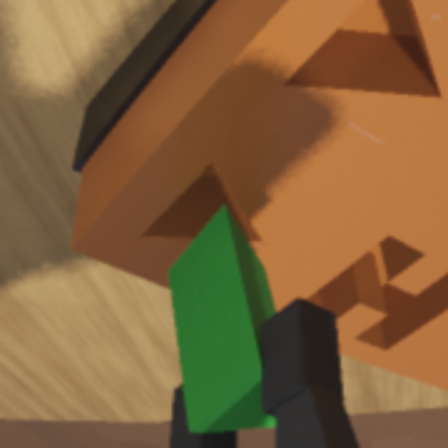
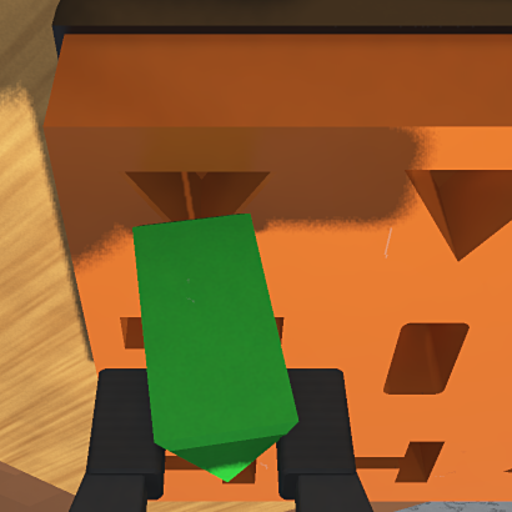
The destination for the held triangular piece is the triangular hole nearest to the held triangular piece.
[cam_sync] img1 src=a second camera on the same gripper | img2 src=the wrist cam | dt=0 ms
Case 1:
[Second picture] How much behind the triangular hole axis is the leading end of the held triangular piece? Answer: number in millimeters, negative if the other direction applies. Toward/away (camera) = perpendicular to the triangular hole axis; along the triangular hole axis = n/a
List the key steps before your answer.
The second picture: tip at [191, 236], triangular hole at [198, 203]
The first picture: tip at [218, 244], triangular hole at [205, 218]
Let g be the gap along the axis, d the offset away from the second picture's camera, and s the offset to the right in the second picture
s ≈ -1.1 mm
In the second picture it looks 6.2 mm out along the axis: 0.74 g + 0.67 d = 6.2
In the first picture it looks 2.6 mm across the axis (right is positive): 0.79 d + 0.61 s = 2.6
Solving: g = 4.6 mm, d = 4.1 mm
Final answer: 4.1

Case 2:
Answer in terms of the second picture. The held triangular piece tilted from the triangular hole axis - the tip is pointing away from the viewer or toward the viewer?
toward

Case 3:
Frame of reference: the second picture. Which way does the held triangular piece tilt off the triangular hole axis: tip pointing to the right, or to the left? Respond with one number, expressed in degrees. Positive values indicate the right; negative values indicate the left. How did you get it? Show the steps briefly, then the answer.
Tip at [191, 236]
30 mm back along its center line: [215, 381]
If it were straight, that would be at [186, 380]
The difference has a component of 28.9 px to the right
At about 6.22 px/mm, that's 28.9 / 6.22 = 4.6 mm
Its rear end leans asin(4.6 / 30) = 9° that way, so its tip points to the left
Final answer: -9
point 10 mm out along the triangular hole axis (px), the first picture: [206, 254]
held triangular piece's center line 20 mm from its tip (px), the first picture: [233, 316]
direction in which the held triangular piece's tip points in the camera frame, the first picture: [-0.17, -0.61, 0.77]
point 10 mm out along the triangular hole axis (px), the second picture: [197, 244]
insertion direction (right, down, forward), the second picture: [0.00, -0.72, 0.69]
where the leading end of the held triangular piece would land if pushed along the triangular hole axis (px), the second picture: [192, 217]
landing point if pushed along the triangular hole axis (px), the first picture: [217, 228]

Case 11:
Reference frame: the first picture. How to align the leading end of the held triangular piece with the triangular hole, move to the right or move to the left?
left

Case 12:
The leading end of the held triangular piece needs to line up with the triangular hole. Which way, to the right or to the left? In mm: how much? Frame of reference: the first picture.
left, 2.6 mm
